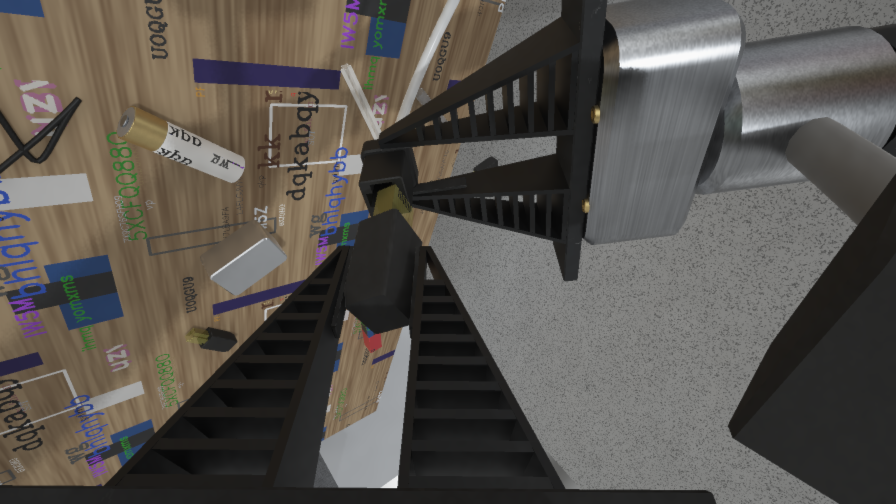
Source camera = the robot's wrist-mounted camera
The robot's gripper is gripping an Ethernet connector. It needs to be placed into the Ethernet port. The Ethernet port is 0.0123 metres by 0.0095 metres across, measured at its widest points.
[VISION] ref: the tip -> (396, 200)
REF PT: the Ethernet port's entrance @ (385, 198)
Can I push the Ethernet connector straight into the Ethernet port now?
Not yet. Roll the Ethernet connector 17° clockwise, as seen from its back end. Shift the Ethernet connector 3.5 mm to the left and 1.1 mm further from the camera. Then slide it straight in.
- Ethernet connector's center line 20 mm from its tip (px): (389, 243)
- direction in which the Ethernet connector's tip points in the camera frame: [0.00, -0.73, 0.69]
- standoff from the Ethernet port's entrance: 1.4 mm
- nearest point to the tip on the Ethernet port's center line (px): (385, 201)
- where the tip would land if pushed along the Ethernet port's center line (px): (396, 197)
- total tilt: 2°
